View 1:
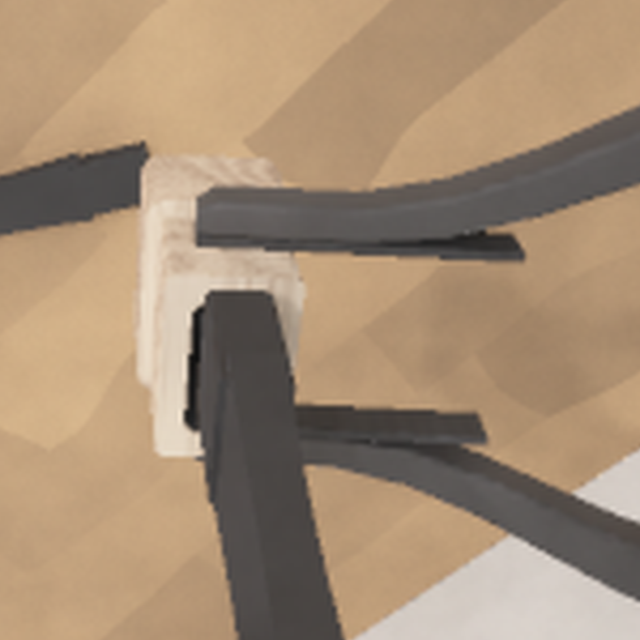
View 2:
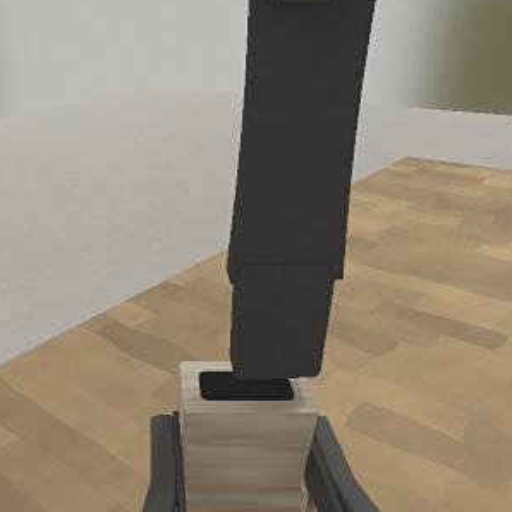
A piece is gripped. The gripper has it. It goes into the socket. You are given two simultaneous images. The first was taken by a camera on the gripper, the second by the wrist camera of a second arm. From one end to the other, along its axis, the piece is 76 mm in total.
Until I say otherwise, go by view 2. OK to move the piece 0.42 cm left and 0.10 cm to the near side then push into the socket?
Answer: No. Tilt the piece's rear end 2° right, pivoting on its tip. Then make that move, and slide it straight in.
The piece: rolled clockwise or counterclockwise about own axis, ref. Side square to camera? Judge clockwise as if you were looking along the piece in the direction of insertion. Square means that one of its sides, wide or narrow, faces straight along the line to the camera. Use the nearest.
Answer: counterclockwise
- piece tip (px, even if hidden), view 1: (233, 348)
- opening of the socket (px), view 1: (227, 370)
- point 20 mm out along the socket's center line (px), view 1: (244, 458)
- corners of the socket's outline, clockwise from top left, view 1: (192, 302), (274, 305), (260, 435), (182, 432)
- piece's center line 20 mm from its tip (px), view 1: (250, 445)
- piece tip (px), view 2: (273, 366)
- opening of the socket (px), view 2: (245, 385)
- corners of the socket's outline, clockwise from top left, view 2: (197, 370), (286, 370), (297, 401), (201, 401)
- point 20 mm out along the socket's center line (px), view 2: (257, 278)
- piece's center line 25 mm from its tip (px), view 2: (288, 221)
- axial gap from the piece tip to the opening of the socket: 0.38 cm
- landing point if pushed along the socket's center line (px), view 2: (270, 385)
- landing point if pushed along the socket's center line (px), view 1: (231, 334)
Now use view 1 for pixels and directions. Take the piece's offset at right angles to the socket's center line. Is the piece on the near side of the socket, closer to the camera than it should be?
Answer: Yes
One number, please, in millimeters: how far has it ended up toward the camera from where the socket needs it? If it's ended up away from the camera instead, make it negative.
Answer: +4.2 mm
